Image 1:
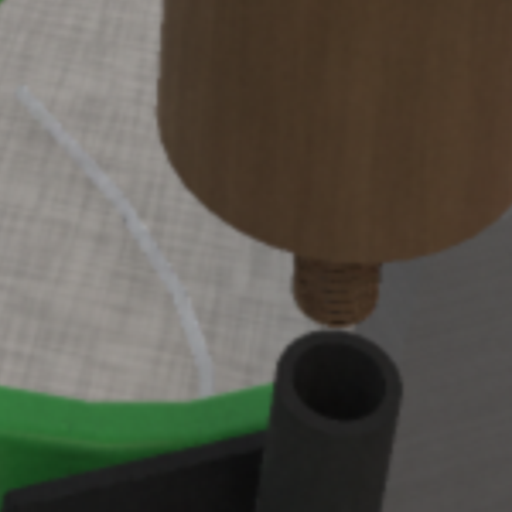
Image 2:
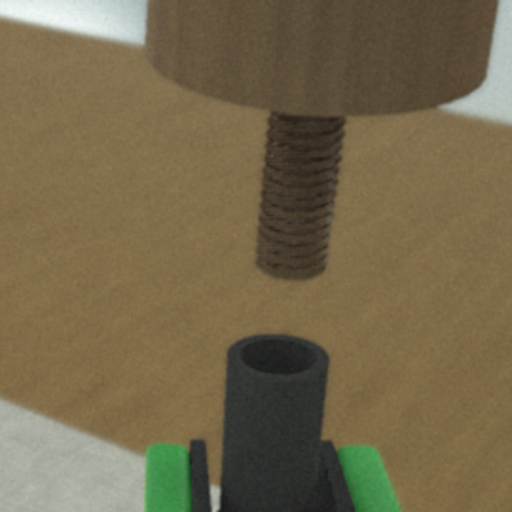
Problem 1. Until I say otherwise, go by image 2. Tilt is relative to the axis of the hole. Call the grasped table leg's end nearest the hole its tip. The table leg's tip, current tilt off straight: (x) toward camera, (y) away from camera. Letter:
y
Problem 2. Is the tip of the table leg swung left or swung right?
It's swung left.
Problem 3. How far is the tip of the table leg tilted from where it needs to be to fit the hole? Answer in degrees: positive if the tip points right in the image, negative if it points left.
-1.6°
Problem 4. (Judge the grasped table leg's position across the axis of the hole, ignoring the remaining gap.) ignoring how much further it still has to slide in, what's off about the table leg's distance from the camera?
it's too close
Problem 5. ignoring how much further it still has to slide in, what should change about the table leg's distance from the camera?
make it farther
